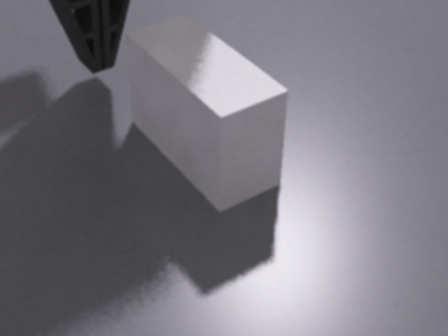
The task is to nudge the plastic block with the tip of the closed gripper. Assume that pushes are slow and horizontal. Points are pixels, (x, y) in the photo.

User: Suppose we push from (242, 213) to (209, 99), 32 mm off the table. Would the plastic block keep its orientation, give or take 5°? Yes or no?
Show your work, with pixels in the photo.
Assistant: In the photo, it goes mostly up.
The center of mass is at (202, 107). Projected to the push's height, it's at (201, 75).
The push's line passes through the center of mass.
Pushing up, through the center of mass, slides it with almost no turn.
Answer: Yes
